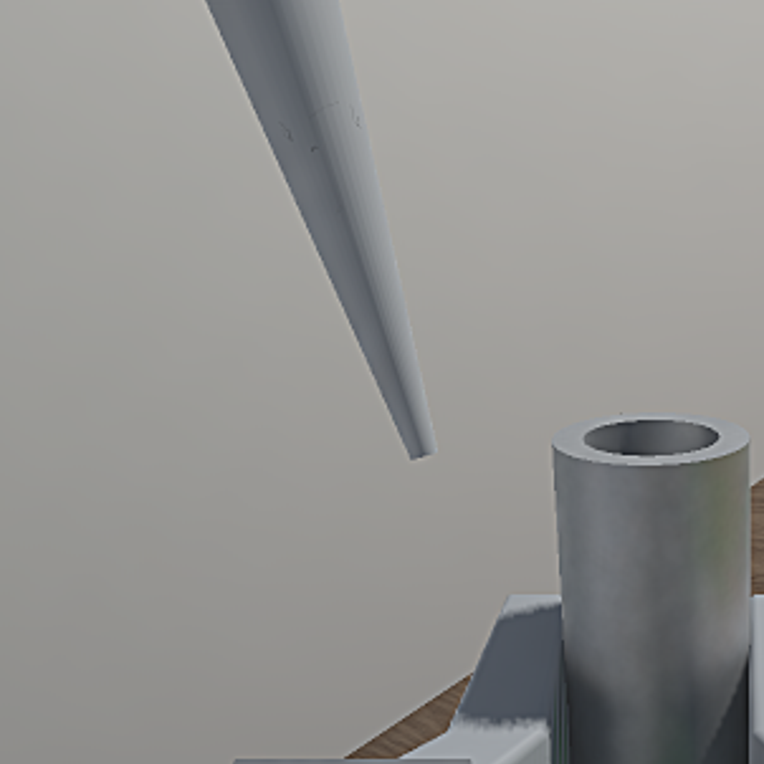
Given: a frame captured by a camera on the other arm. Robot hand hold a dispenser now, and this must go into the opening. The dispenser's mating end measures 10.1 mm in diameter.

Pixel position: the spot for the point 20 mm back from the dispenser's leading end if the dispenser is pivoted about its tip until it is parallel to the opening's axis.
(395, 162)

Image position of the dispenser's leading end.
(424, 456)

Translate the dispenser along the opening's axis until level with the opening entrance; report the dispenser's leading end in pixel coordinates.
(427, 484)

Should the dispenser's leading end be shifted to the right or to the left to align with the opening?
right

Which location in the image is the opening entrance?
(651, 437)

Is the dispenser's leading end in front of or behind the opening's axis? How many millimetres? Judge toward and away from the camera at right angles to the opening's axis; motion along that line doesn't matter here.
in front, 10.5 mm

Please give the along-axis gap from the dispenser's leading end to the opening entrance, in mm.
2.1 mm

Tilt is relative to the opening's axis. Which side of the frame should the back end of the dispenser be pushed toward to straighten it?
Right

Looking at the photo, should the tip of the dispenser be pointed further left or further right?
It should be pointed further left.

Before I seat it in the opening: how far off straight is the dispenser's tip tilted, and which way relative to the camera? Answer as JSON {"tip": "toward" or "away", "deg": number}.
{"tip": "toward", "deg": 14.2}

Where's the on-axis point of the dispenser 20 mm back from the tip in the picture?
(332, 175)

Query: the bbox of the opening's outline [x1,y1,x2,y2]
[582, 420, 718, 455]
